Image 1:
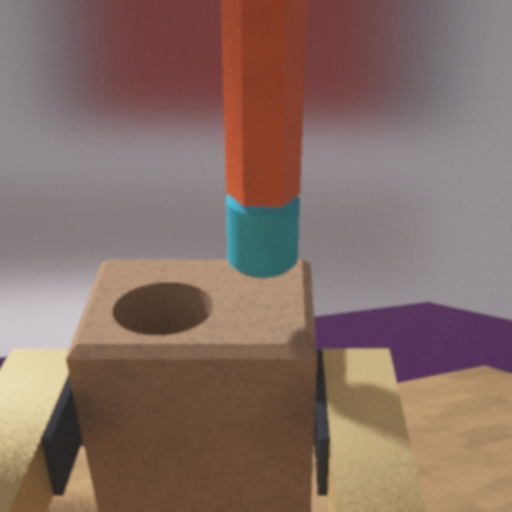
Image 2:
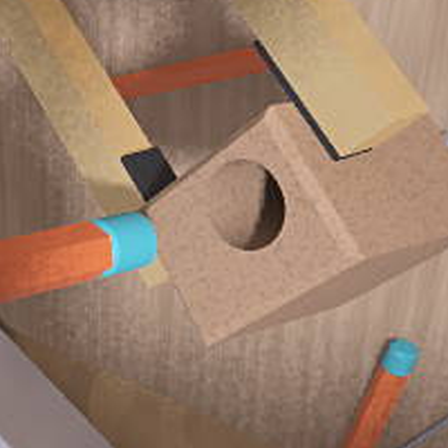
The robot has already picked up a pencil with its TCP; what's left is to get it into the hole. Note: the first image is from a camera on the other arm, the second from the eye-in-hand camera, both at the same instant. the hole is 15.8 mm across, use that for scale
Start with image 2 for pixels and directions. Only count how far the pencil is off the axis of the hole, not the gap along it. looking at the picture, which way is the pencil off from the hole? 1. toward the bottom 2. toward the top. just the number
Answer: 1
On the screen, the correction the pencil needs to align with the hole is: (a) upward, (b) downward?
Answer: (a) upward
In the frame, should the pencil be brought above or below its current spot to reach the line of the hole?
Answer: Above
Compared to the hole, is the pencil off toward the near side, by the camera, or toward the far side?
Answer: Toward the far side, 16 mm.
